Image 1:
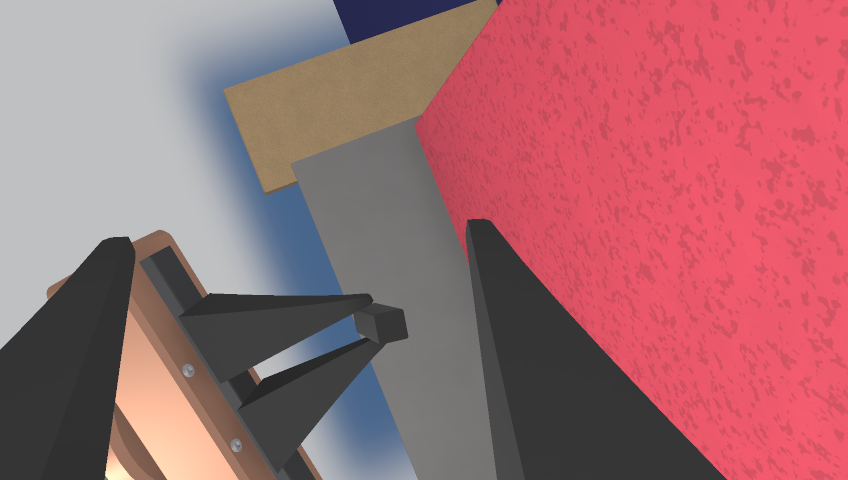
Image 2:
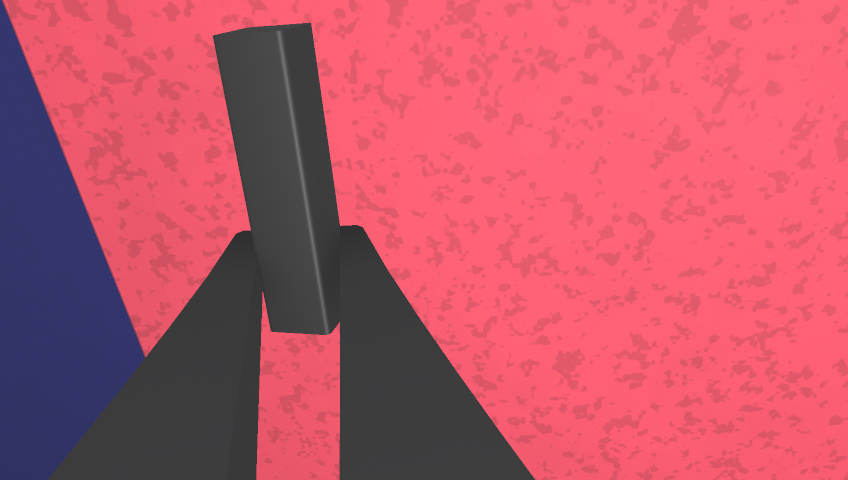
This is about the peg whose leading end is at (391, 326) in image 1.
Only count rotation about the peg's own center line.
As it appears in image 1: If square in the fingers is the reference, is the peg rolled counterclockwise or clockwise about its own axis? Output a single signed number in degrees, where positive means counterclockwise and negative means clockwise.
-19.7

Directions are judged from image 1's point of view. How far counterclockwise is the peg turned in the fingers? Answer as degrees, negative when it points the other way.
-19.7
